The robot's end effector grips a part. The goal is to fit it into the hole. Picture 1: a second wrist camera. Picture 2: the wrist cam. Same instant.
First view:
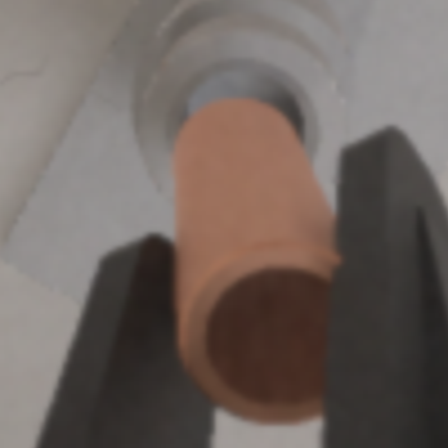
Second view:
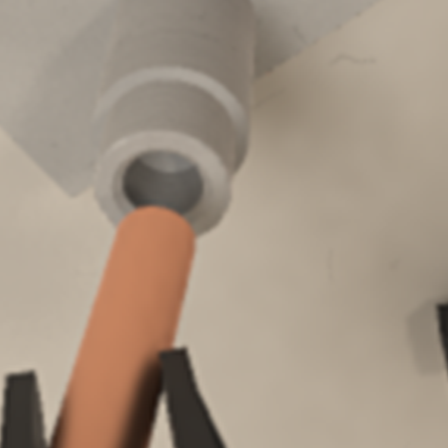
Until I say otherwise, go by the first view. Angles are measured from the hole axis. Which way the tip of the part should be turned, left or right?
It should be turned to the right.
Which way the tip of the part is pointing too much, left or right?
It points too much to the left.
